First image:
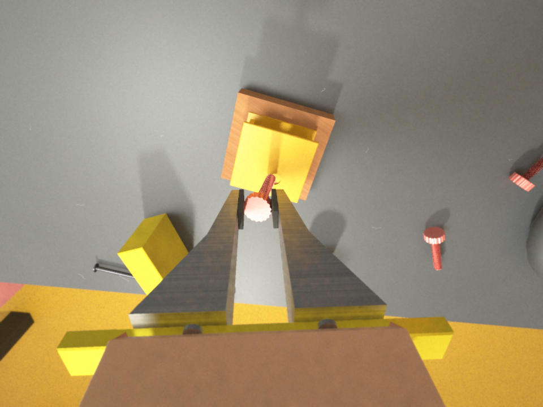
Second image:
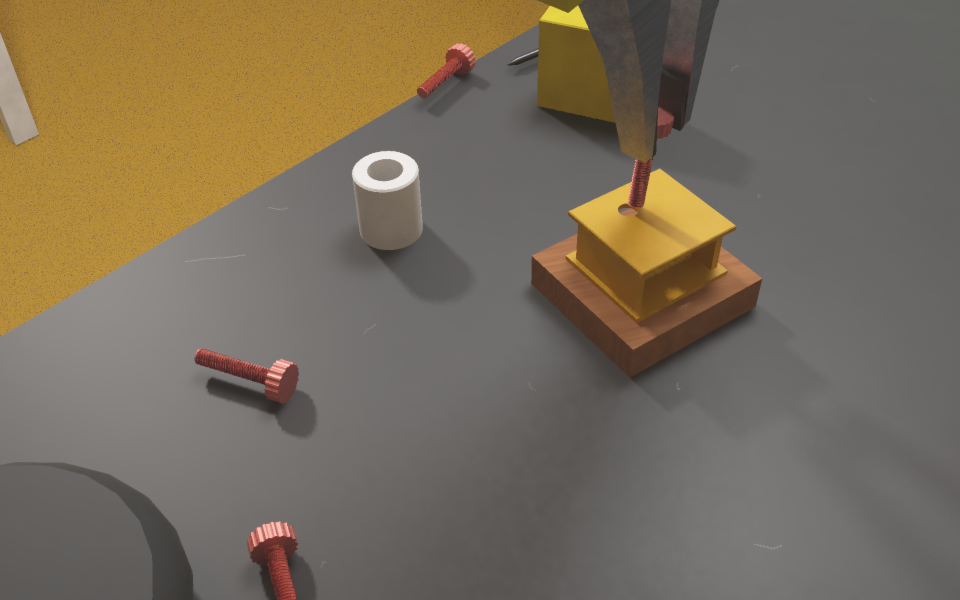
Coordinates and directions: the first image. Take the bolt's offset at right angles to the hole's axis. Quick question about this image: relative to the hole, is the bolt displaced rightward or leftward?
It's displaced leftward.
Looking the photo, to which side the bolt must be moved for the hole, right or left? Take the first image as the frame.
Right
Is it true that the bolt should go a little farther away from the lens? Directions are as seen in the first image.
Yes
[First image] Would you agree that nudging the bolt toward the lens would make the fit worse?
Yes
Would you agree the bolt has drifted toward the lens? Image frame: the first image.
Yes
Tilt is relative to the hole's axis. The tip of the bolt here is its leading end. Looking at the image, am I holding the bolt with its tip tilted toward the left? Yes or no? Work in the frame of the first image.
No
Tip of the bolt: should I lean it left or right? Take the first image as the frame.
Left.
